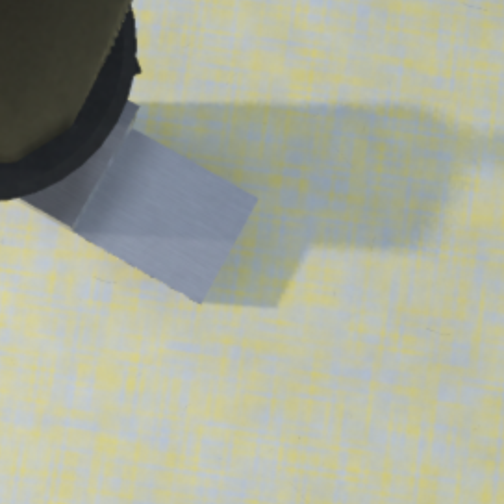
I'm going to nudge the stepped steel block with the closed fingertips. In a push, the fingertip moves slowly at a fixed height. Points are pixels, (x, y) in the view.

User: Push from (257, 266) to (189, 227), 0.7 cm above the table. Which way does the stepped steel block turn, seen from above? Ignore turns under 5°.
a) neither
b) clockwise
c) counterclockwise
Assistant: a
